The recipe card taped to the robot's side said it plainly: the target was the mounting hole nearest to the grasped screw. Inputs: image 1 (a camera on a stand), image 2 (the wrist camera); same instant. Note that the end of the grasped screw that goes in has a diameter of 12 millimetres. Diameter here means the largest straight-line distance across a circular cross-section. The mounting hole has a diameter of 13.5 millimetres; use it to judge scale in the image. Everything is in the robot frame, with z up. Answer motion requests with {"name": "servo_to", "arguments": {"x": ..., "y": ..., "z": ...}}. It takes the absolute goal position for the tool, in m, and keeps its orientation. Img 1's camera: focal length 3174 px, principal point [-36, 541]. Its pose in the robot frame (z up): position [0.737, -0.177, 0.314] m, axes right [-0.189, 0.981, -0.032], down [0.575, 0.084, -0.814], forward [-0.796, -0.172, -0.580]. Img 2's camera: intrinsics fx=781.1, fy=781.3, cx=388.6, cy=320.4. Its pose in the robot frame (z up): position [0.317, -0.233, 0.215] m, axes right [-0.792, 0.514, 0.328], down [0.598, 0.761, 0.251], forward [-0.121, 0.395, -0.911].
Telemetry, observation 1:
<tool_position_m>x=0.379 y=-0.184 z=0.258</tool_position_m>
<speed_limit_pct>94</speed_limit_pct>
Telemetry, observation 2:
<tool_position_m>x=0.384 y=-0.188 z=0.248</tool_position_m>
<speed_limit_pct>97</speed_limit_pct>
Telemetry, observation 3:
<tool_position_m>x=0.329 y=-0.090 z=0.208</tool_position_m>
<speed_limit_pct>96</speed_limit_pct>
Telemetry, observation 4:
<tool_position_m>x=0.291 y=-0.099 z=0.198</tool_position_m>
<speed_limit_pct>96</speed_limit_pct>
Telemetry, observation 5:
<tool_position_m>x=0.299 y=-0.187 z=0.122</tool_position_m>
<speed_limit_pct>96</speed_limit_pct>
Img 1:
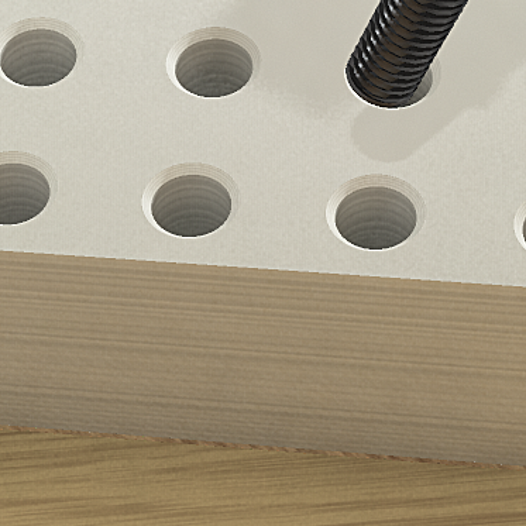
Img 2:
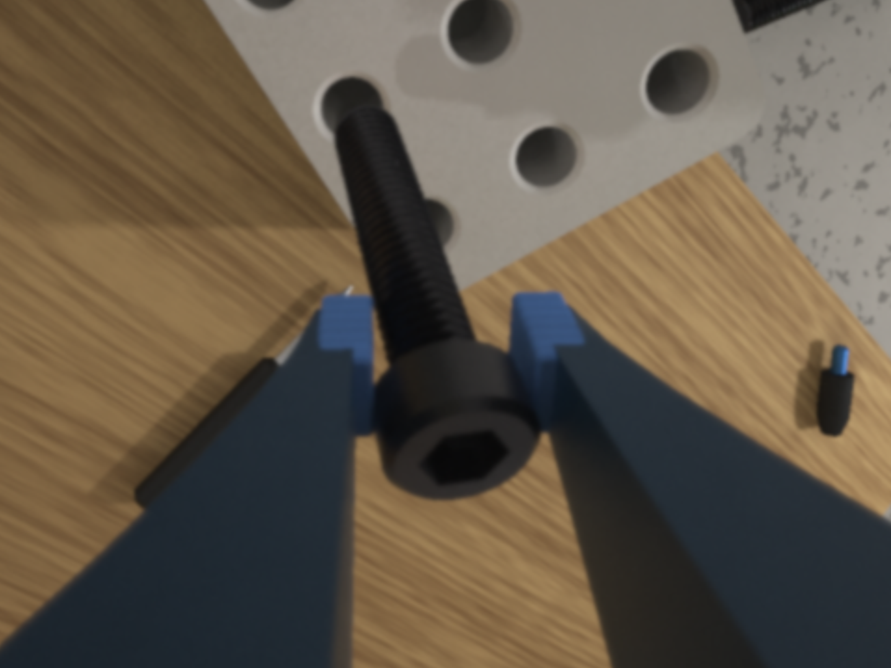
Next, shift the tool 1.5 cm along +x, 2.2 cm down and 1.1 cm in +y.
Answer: {"name": "servo_to", "arguments": {"x": 0.314, "y": -0.176, "z": 0.100}}
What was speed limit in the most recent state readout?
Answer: 96%
